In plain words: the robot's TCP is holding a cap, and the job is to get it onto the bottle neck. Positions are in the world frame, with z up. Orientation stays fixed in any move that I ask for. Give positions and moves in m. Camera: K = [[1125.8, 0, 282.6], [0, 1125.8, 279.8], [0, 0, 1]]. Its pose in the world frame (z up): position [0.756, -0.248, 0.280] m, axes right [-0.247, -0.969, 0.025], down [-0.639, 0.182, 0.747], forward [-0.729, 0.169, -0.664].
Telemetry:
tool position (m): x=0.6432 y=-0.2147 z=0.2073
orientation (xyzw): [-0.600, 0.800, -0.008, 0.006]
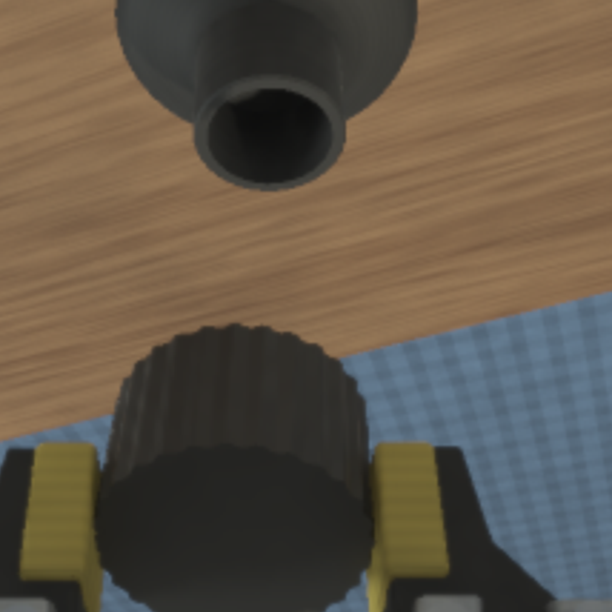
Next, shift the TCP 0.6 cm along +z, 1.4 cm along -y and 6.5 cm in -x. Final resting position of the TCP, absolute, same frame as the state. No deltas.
x=0.5782 y=-0.2287 z=0.2133

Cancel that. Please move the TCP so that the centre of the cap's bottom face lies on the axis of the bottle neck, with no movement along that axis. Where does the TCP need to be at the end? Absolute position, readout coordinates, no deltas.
x=0.6393 y=-0.2185 z=0.2073
